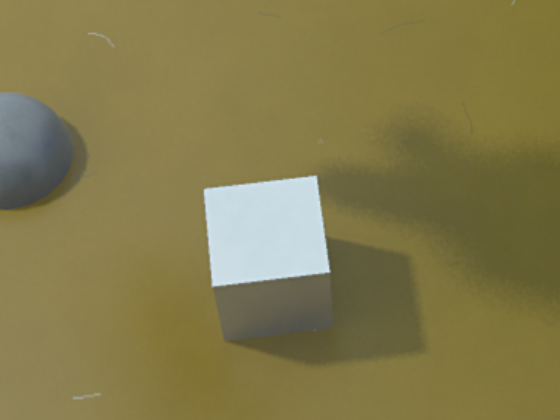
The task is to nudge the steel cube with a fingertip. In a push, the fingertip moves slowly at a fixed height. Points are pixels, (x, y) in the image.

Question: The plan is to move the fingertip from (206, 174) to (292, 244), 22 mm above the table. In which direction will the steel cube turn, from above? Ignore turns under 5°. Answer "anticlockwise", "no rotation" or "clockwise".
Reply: clockwise
